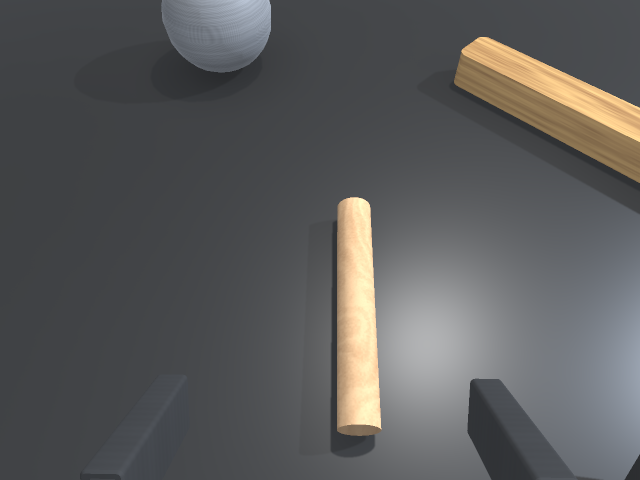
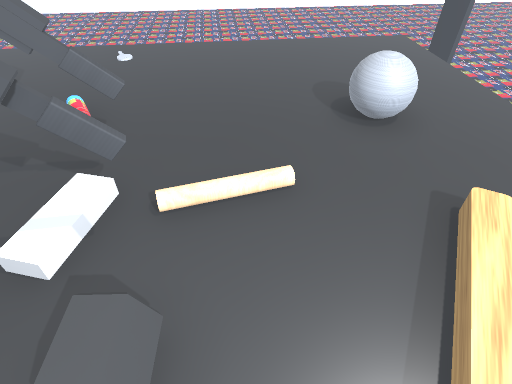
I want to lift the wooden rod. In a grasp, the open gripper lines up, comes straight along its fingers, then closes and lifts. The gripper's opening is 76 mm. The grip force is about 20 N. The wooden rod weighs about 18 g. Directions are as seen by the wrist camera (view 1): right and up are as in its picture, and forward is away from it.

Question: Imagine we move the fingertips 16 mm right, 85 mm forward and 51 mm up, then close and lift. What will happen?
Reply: The fingers miss it, and close on air.

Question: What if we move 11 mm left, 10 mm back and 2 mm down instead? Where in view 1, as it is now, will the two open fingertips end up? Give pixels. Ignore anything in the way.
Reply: (136, 421) and (437, 426)

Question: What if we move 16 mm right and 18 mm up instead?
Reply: (247, 335) and (527, 339)

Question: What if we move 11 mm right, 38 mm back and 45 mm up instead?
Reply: (193, 235) and (590, 239)

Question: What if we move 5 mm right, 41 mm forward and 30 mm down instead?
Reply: (233, 447) and (445, 451)
